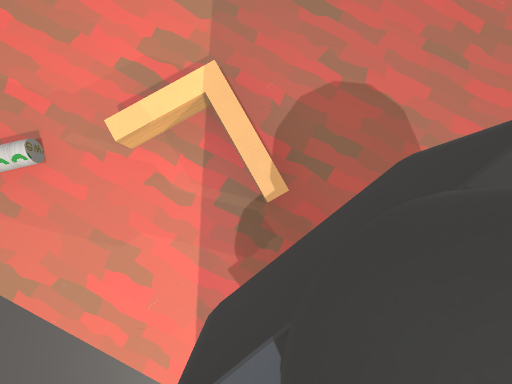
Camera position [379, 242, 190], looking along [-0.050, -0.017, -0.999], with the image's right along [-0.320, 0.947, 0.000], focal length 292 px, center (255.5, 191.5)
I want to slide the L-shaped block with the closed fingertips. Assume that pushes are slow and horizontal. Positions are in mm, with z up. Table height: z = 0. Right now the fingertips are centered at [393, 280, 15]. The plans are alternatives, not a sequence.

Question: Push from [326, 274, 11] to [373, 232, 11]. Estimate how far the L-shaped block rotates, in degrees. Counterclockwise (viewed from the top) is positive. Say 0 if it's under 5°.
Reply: -30

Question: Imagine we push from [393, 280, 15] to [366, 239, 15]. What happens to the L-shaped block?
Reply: It slides along with almost no turn.
